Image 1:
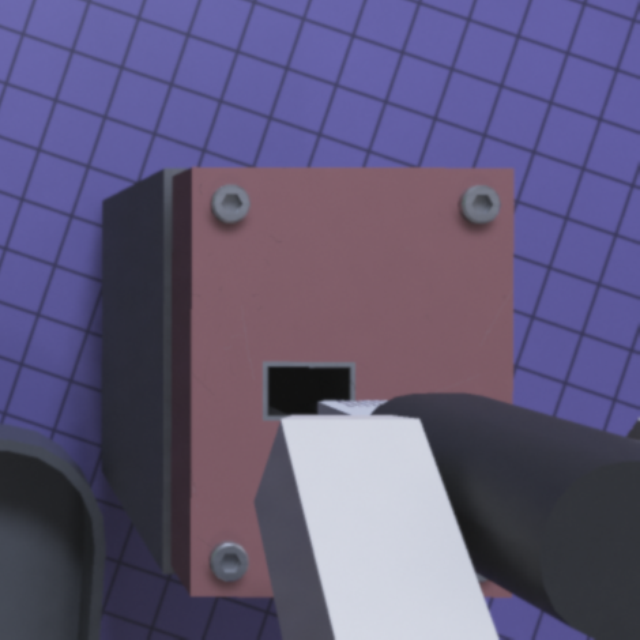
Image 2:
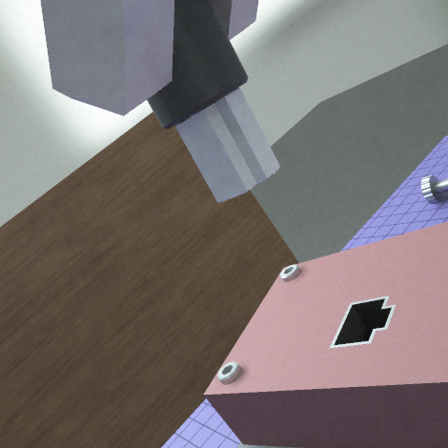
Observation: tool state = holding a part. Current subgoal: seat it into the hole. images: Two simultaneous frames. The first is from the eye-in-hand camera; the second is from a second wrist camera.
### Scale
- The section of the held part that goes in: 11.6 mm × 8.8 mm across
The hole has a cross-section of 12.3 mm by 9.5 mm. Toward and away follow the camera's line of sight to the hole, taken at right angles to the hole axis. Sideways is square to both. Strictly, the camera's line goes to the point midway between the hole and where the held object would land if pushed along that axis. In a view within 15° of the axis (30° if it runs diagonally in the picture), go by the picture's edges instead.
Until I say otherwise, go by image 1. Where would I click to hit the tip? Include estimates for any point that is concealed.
(365, 428)
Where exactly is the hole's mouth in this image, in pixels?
(309, 391)
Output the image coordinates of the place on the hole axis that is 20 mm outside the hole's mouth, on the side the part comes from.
(356, 409)
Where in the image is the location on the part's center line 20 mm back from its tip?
(461, 469)
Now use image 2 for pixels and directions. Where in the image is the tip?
(249, 184)
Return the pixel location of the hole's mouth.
(359, 321)
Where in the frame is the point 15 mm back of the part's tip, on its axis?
(207, 105)
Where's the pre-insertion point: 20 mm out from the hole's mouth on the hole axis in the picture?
(307, 242)
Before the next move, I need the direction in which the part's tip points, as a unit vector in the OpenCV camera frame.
[0.50, 0.84, 0.21]
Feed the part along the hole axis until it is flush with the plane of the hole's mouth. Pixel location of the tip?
(352, 338)
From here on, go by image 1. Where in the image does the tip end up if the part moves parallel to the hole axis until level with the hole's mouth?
(276, 391)
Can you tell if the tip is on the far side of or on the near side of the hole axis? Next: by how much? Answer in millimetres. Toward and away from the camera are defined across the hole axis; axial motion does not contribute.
4.5 mm to the near side
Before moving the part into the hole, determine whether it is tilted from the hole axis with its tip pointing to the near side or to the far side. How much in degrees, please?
6° to the near side
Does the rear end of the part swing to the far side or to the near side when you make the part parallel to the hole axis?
near side
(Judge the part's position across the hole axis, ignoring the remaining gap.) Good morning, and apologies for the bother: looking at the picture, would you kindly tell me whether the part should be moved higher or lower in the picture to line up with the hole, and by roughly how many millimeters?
Higher, by 1.8 mm
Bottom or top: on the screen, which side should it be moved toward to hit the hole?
top
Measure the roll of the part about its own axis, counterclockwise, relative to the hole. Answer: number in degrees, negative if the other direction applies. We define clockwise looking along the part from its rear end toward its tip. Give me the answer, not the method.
0
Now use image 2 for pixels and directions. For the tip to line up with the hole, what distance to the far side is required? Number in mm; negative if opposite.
3.9
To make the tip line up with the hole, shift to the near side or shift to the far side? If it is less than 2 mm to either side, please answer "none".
far side
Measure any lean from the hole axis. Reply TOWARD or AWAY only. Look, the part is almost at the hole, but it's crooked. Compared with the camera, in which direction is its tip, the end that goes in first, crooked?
TOWARD
